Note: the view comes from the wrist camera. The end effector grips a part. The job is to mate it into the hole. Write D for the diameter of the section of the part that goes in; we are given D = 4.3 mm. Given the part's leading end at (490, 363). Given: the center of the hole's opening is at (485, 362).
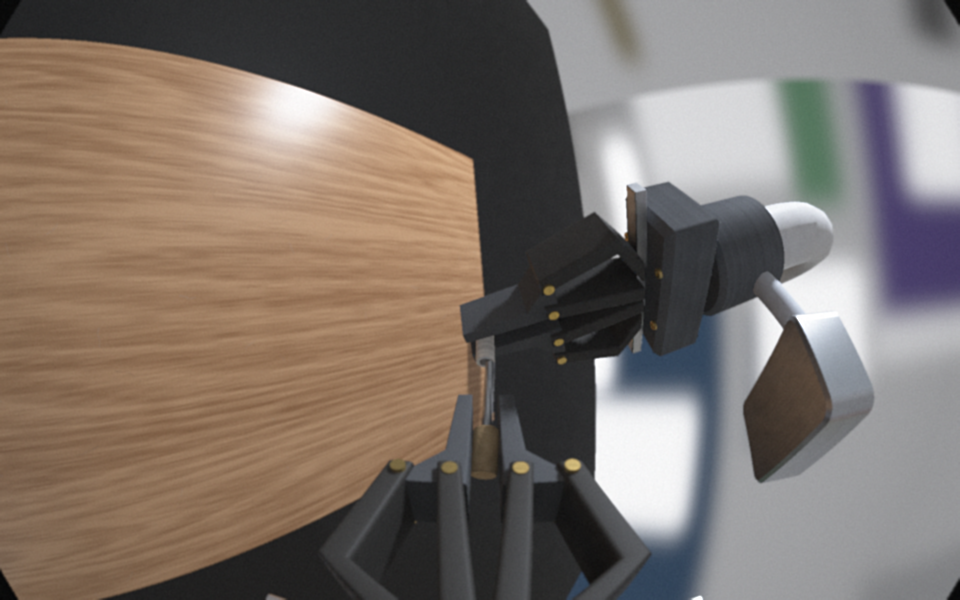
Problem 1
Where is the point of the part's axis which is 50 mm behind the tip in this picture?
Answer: (484, 469)
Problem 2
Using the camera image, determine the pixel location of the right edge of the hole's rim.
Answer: (490, 362)
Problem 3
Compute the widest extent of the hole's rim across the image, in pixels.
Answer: 12 px
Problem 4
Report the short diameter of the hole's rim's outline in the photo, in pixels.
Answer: 7 px
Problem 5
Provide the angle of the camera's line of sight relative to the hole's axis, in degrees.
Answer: 52.2°
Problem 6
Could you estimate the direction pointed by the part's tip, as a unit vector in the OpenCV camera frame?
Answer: [0.06, -0.67, 0.74]
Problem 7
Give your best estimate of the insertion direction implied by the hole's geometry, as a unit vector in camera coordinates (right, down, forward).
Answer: [0.01, -0.67, 0.74]
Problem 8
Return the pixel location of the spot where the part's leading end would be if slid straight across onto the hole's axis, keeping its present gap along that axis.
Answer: (485, 363)
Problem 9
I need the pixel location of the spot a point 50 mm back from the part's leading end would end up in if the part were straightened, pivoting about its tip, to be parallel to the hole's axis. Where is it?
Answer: (491, 469)
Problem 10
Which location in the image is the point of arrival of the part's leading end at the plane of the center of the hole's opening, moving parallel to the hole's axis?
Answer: (490, 361)
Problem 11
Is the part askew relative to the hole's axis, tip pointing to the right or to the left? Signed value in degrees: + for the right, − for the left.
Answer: 2.9
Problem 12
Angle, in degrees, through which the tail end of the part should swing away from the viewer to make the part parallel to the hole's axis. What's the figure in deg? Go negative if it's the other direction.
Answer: 0.0
